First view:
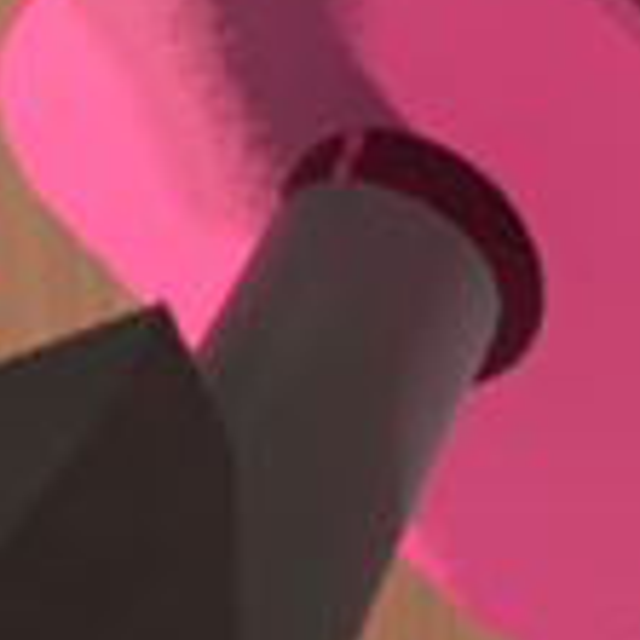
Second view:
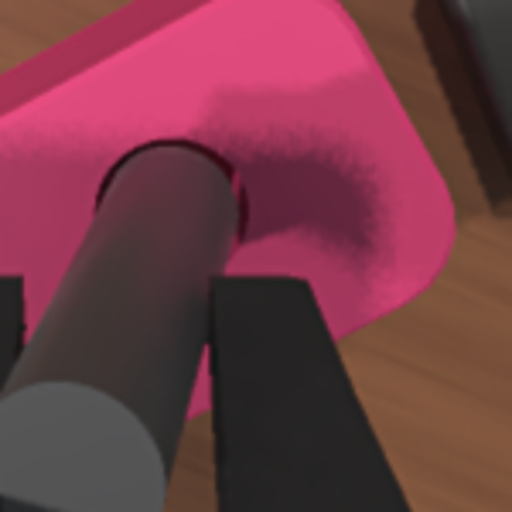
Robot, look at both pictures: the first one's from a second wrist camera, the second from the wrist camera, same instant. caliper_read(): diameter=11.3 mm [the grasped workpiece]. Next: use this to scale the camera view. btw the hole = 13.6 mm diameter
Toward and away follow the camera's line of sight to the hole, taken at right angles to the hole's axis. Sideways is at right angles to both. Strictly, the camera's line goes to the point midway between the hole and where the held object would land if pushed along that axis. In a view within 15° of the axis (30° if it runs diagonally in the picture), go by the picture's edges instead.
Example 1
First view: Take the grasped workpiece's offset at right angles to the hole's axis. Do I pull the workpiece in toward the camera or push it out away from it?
Pull it in toward the camera, 0.7 mm.
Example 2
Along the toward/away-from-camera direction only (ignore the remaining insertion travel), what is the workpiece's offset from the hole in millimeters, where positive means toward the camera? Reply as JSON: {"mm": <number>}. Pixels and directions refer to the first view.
{"mm": -0.7}
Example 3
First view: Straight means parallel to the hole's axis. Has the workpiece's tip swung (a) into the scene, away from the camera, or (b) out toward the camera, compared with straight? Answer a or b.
b
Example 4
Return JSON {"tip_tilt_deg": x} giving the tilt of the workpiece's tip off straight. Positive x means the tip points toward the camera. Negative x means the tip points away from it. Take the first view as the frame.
{"tip_tilt_deg": 6}
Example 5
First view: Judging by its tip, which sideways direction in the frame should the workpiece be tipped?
Right
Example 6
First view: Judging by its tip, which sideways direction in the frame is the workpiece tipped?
Left
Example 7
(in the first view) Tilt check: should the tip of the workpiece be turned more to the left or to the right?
right
